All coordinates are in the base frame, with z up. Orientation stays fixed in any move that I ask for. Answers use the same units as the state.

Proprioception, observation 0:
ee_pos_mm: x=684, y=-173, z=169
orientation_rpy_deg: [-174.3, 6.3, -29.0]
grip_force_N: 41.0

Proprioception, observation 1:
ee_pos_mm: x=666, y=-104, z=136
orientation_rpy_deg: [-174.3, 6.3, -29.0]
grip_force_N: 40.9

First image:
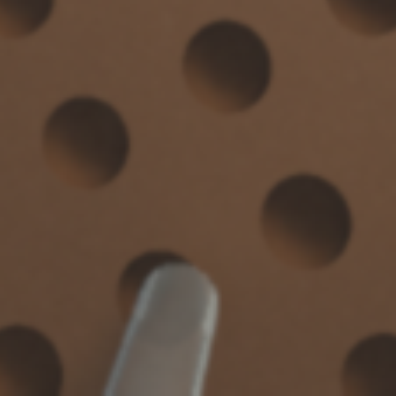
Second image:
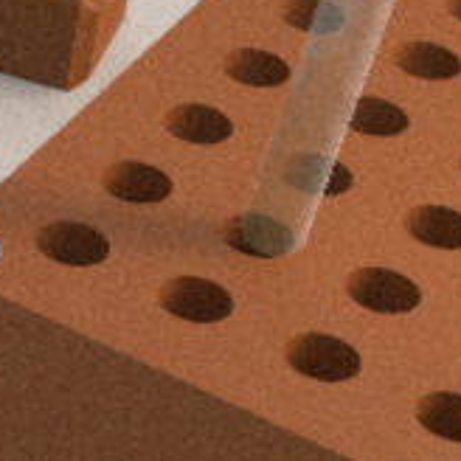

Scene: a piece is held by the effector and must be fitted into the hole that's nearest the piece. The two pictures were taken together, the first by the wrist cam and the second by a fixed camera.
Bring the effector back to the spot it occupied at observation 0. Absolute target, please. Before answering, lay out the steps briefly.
Now at x=666, y=-104, z=136
Move by x=18, y=-69, z=33
x: 666 + 18 = 684
y: -104 - 69 = -173
z: 136 + 33 = 169
Answer: x=684, y=-173, z=169
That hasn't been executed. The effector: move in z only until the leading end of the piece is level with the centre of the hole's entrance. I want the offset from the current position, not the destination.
x=0, y=0, z=-1
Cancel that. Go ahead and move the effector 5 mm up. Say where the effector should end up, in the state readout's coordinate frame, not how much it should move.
x=666, y=-104, z=141
